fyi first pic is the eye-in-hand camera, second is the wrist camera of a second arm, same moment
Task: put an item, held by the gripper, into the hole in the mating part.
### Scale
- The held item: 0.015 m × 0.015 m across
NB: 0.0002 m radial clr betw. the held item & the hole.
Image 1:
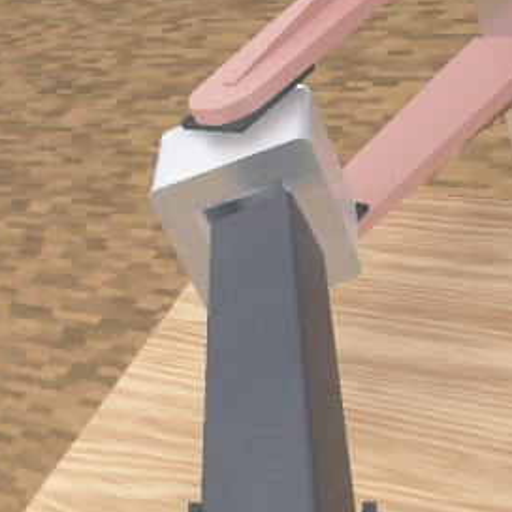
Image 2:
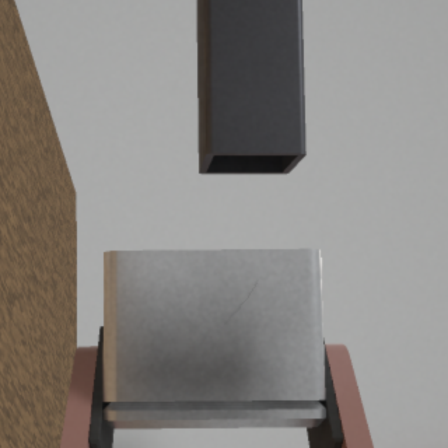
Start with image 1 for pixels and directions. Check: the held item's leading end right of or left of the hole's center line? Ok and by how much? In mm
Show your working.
Tip at [268, 242], hole at [257, 235]
Gap along the axis ≈ 15.0 mm
Pushed straight in, it lands at [269, 198]
Its miss has a component of 10.4 px right
Scale that way ≈ 5.5 px/mm
Offset = 10.4 / 5.5 = 1.9 mm
So: right, 1.9 mm

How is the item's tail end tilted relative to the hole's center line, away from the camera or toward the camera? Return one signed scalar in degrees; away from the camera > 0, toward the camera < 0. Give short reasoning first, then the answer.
If it were straight, the item would be seen about 32° from end-on
It's seen about 31° from end-on
Its tail end leans 32 - 31 = 1° toward the camera, so its tip points away from the camera
So: -1

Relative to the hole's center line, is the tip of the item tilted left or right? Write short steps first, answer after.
Tip at [268, 242]
50 mm back along its center line: [277, 436]
If it were straight, that would be at [262, 440]
The difference has a component of 14.5 px right
At about 7.53 px/mm, that's 14.5 / 7.53 = 1.9 mm
Its tail end leans asin(1.9 / 50) = 2° that way, so its tip points left
So: left

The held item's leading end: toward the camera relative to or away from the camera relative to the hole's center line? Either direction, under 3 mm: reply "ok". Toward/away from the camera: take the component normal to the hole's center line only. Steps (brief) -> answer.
Image 1: tip at [268, 242], hole at [257, 235]
Image 2: tip at [249, 164], hole at [209, 264]
Let g be the gap along the axis, d the offset away from image 1's camera, and s the offset to the right in image 1
s ≈ 1.9 mm
In image 1 it looks 1.1 mm out along the axis: 0.52 g + 0.85 d - 0.01 s = 1.1
In image 2 it looks 15.5 mm out along the axis: 0.99 g - 0.05 d + 0.12 s = 15.5
Solving: g = 15.0 mm, d = -7.9 mm
So: toward
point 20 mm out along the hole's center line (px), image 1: [254, 296]
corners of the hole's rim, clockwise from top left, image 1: [202, 214], [281, 187], [311, 255], [235, 280]
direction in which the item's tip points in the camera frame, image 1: [0.01, -0.63, 0.78]
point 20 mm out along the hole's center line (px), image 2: [207, 142]
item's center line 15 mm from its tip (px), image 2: [248, 71]
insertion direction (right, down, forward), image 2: [0.01, 0.99, -0.13]
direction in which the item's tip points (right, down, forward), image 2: [0.01, 1.00, -0.09]
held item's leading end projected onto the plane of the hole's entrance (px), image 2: [251, 259]
